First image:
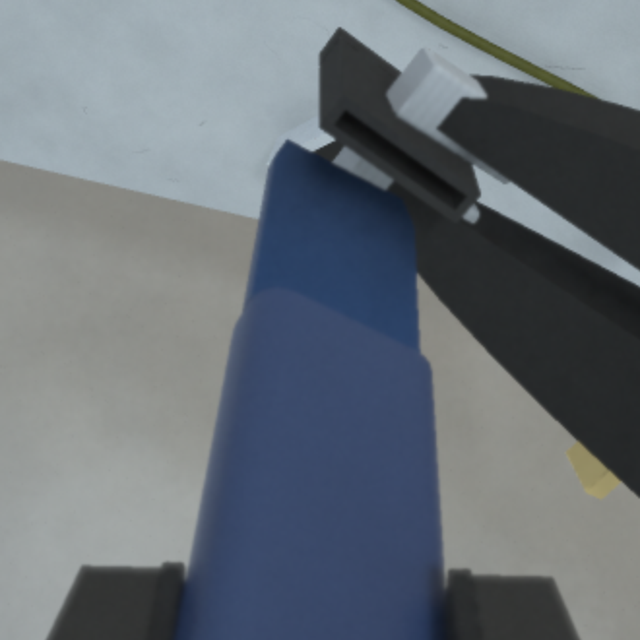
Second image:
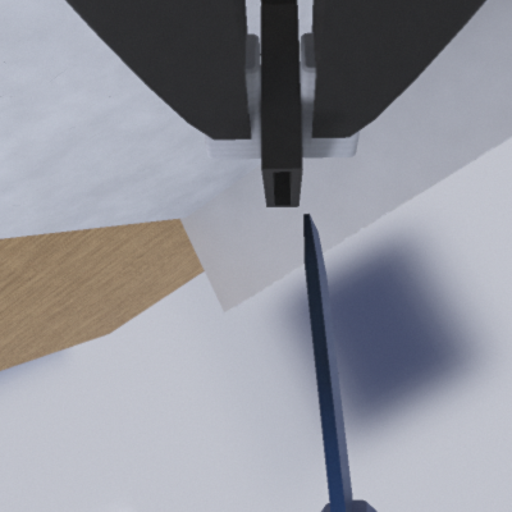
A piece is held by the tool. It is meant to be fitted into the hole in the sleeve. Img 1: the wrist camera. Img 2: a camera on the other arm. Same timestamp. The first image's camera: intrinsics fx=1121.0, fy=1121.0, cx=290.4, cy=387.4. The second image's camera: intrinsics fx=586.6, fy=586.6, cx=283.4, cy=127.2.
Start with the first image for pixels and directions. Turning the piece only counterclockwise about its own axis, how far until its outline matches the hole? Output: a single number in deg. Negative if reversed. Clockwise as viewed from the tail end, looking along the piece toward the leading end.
-7
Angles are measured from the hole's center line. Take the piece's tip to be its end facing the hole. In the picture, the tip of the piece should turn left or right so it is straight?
left
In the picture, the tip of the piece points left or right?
right
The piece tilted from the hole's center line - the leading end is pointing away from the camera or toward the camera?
Toward
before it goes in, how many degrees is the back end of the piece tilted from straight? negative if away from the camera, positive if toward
-3°
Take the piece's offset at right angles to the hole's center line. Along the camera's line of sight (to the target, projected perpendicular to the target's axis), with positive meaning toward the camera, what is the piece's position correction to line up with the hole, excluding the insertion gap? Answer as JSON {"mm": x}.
{"mm": -1.3}
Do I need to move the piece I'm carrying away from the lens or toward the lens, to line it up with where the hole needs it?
I need to move it away from the lens.
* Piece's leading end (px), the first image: [343, 171]
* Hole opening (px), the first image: [401, 161]
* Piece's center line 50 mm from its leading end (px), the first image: [332, 370]
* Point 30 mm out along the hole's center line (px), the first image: [416, 249]
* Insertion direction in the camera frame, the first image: [0.02, -0.55, 0.83]
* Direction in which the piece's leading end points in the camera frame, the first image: [0.06, -0.60, 0.80]
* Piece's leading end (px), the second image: [311, 224]
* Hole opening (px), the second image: [282, 190]
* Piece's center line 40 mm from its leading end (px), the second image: [340, 479]
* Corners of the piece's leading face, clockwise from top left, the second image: [303, 214], [309, 213], [318, 232], [313, 233]
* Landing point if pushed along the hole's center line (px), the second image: [310, 199]
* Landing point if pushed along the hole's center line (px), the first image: [343, 160]
